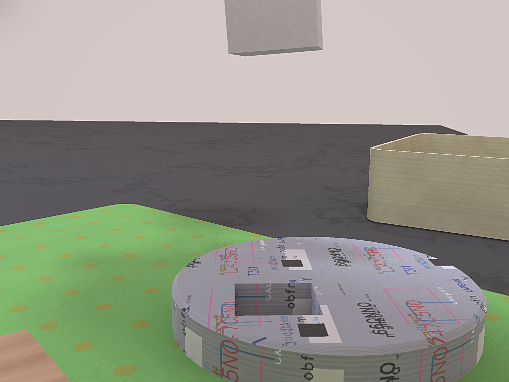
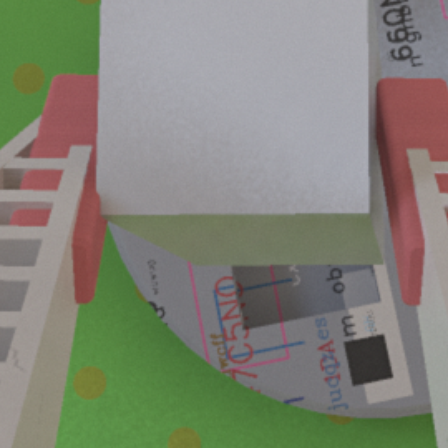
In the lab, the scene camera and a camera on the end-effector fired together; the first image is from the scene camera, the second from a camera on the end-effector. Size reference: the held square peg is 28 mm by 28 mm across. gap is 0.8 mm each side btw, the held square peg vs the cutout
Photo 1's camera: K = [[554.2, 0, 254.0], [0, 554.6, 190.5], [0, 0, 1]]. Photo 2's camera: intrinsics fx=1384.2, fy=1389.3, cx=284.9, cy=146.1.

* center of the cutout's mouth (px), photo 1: (275, 298)
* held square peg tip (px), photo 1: (278, 51)
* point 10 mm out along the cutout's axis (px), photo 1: (276, 271)
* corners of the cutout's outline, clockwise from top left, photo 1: (234, 283), (311, 283), (323, 314), (234, 315)
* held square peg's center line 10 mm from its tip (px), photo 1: (276, 20)
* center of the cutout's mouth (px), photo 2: (297, 247)
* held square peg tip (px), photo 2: (289, 171)
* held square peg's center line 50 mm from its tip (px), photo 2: (250, 108)
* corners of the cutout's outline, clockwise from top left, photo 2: (215, 192), (352, 165), (381, 302), (242, 330)
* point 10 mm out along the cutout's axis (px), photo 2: (297, 242)
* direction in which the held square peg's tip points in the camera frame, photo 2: [0.09, 0.16, 0.98]
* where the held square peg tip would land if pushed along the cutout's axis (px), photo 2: (295, 234)
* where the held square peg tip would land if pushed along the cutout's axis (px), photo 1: (275, 295)

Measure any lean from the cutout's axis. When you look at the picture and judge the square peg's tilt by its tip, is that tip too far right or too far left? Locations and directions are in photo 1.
The tip is too far right.

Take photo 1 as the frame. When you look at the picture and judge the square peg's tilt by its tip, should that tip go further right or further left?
The tip should go further left.

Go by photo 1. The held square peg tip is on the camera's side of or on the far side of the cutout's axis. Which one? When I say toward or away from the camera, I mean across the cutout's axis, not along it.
far side

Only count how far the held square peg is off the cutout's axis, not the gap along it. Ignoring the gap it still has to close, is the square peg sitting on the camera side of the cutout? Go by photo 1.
No

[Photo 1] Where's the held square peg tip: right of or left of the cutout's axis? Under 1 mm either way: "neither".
neither

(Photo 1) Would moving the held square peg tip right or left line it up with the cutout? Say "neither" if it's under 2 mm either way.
neither

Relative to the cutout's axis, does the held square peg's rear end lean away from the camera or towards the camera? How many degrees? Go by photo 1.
0 degrees

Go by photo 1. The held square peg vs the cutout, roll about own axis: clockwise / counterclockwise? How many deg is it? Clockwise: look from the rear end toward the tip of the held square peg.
clockwise, 12 degrees

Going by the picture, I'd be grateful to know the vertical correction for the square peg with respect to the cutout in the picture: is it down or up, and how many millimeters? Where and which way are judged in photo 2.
Down, 3 mm

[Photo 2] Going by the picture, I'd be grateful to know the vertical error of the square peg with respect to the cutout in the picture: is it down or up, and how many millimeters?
Up, 3 mm
